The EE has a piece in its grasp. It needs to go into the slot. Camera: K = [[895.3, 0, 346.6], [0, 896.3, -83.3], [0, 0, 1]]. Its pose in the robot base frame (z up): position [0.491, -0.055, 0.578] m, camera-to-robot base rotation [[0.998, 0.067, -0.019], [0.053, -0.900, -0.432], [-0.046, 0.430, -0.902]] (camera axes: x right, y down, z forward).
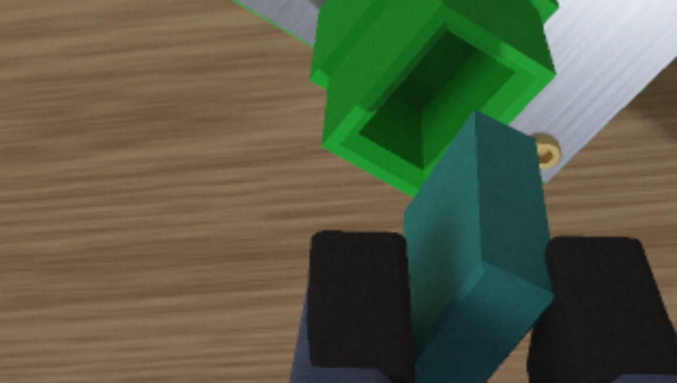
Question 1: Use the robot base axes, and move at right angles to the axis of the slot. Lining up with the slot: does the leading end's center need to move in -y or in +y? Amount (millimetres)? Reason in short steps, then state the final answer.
Move right ≈ -3.1 mm, along [0.99, 0.17, 0.00]
Move away from the camera ≈ -0.4 mm, along [0.17, -0.99, 0.00]
y: -3.1 × 0.17 + -0.4 × -0.99 = -0.1 mm
=> -y, 0.1 mm
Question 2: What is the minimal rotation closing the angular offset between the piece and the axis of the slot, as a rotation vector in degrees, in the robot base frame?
[2, 3, 0]
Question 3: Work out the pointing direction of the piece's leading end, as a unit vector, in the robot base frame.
[0.06, -0.03, -1.00]
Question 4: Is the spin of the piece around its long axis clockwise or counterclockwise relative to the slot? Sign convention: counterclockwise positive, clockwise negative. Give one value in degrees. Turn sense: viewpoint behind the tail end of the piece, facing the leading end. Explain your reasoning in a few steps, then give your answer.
Across its leading end, its midline runs from x=442, y=160 to x=492, y=184
Matched to the slot, that would run from x=444, y=158 to x=490, y=187
So it's rolled about 8° counterclockwise
=> 8
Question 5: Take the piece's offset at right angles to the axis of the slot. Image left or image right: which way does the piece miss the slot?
Image right
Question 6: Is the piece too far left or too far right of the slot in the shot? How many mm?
Right, 3.1 mm
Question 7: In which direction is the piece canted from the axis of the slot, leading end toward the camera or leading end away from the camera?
Away
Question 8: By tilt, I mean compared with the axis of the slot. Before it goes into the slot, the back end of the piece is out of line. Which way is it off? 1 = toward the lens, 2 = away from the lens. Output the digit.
1
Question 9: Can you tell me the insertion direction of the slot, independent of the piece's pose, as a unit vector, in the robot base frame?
[0.00, 0.00, -1.00]
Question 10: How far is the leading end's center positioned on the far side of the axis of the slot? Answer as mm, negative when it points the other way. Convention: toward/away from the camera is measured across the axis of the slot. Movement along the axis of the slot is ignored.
0.4
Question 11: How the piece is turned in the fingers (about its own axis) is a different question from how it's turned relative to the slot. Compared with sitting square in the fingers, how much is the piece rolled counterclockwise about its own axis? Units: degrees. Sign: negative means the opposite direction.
-25
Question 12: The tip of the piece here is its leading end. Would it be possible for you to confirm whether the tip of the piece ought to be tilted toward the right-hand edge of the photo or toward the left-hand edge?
It ought to be tilted toward the left-hand edge.
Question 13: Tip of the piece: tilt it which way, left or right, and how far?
3° to the left
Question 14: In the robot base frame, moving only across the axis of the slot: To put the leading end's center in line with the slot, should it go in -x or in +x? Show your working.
Move right ≈ -3.1 mm, along [0.99, 0.17, 0.00]
Move away from the camera ≈ -0.4 mm, along [0.17, -0.99, 0.00]
x: -3.1 × 0.99 + -0.4 × 0.17 = -3.1 mm
=> -x
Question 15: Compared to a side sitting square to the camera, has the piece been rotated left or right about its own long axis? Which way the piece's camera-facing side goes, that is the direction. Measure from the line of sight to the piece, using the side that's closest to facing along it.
Right
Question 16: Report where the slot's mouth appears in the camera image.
x=435, y=111
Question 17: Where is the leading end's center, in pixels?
x=467, y=172
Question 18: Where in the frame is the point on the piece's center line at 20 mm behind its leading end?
x=472, y=314
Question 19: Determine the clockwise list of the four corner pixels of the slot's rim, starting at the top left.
x=448, y=37, x=517, y=80, x=423, y=179, x=357, y=141
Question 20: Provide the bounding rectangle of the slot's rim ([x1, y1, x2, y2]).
[357, 37, 517, 179]
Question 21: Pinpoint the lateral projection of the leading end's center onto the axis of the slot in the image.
x=439, y=171
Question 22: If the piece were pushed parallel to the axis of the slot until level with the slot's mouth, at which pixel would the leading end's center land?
x=461, y=112
